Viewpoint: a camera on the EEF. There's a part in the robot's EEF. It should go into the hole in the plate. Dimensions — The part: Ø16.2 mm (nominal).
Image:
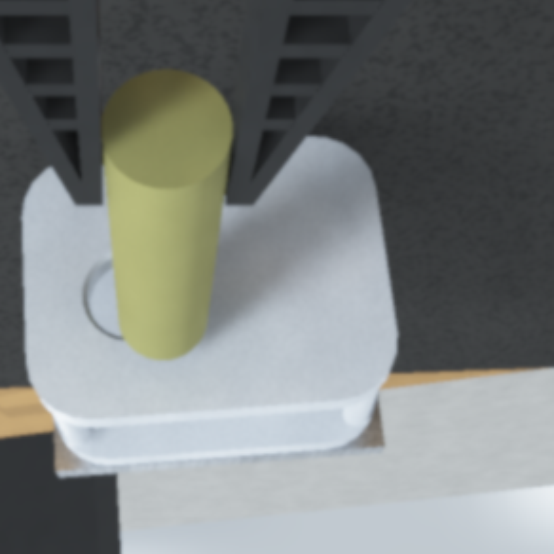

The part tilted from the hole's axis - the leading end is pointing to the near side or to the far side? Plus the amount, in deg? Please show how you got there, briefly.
Leading end at (162,317)
50 mm back along its center line: (164,217)
If it were straight, that would be at (143,211)
The difference has a component of 10.6 px to the near side
At about 6.39 px/mm, that's 10.6 / 6.39 = 1.7 mm
Its back end leans asin(1.7 / 50) = 2° that way, so its leading end points to the far side
So: Far side, 2 degrees
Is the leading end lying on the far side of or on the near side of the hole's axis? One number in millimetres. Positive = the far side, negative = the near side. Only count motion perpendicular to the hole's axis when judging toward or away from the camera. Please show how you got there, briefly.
Leading end at (162,317), hole at (131,293)
Gap along the axis ≈ 4.1 mm
Pushed straight in, it lands at (163,324)
Its miss has a component of 36.7 px to the near side
Scale that way ≈ 5.16 px/mm
Offset = 36.7 / 5.16 = 7.1 mm
So: -7.1
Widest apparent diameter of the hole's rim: 89 px
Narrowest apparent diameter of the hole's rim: 84 px
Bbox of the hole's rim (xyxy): [87, 251, 175, 336]
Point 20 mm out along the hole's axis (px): (122,255)
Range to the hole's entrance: 23.9 cm
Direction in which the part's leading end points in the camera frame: [0.02, 0.37, 0.93]
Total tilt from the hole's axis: 4 degrees
